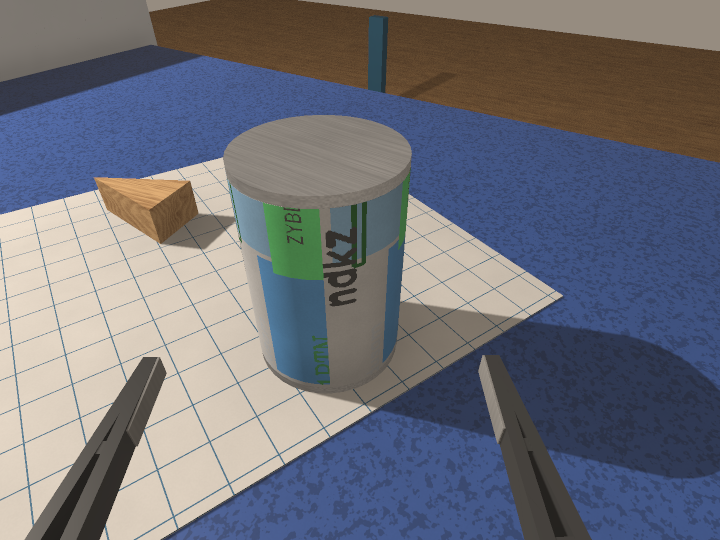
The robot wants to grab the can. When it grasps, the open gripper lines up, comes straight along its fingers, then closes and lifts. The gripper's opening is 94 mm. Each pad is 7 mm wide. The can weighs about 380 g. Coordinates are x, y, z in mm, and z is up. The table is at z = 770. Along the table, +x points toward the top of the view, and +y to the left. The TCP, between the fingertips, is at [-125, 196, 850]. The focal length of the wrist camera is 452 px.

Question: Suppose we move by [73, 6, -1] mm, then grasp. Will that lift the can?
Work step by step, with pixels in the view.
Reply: Open fingertips: [209, 229] and [430, 228]
Their height above the table: 79 mm
Way in: clear.
The fingers overlap it by 27 mm from their tips.
Width at the pads: 70 mm
Once gripped, the pads press on it about 15° from head-on.
Weight: about 380 g
Center of mass: [324, 258]
The pads can hold that.
Answer: Yes

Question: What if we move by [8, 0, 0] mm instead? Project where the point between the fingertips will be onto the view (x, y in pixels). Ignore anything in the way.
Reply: [324, 343]

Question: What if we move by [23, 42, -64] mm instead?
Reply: [234, 416]
